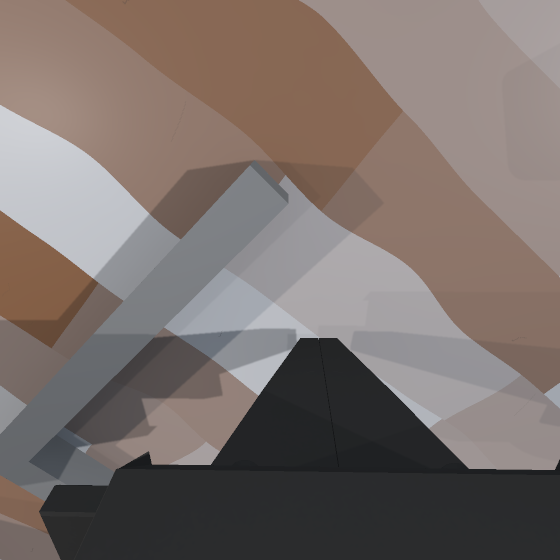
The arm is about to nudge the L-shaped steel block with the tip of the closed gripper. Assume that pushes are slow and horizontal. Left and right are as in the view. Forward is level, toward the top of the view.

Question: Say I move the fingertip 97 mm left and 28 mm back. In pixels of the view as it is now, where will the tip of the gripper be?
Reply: (49, 409)

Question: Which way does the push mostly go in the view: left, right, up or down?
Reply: left

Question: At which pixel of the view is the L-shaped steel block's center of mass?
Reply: (109, 391)

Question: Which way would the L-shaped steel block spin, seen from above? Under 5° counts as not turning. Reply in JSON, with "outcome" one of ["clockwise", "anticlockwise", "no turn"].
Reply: {"outcome": "no turn"}
